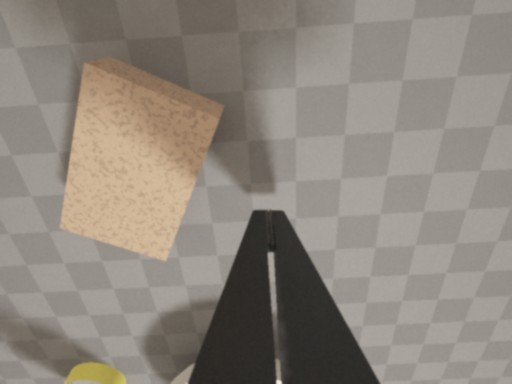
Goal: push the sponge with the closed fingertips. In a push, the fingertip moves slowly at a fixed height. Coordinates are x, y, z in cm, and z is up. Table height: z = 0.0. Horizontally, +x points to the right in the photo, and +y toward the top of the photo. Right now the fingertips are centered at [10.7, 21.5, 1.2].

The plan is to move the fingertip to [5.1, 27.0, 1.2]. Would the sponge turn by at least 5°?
Yes

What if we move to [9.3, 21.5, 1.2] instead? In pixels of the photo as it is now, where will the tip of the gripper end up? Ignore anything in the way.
[243, 213]

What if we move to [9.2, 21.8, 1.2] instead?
[240, 209]

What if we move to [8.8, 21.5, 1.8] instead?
[233, 218]

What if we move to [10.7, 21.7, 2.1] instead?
[268, 219]

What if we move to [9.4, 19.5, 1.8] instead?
[245, 246]
